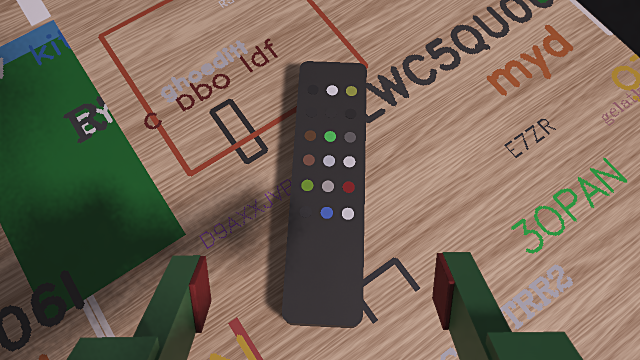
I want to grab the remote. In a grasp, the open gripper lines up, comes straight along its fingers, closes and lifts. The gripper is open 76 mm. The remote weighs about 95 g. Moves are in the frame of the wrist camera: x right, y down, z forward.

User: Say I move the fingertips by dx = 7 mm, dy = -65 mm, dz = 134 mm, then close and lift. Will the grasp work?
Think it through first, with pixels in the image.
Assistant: Open fingertips: (270, 128) and (393, 126)
Their height above the table: 14 mm
Way in: clear.
The fingers overlap it by 14 mm from their tips.
Width at the pads: 43 mm
Once gripped, the pads press on it about 5° from head-on.
Weight: about 95 g
Center of mass: (328, 185)
The pads can hold that.
Answer: Yes.

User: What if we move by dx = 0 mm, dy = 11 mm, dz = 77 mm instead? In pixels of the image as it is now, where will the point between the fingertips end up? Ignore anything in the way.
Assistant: (321, 269)

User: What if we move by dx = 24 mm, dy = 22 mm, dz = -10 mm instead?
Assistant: (395, 351)

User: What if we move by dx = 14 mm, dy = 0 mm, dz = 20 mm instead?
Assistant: (358, 266)

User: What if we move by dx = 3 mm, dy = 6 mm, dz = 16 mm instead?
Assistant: (328, 283)

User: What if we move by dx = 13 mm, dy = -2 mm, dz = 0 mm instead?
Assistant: (358, 270)

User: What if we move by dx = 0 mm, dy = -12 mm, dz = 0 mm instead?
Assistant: (321, 240)

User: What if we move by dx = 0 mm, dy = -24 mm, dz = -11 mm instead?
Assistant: (321, 208)

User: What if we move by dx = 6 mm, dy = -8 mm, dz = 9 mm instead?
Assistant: (339, 248)
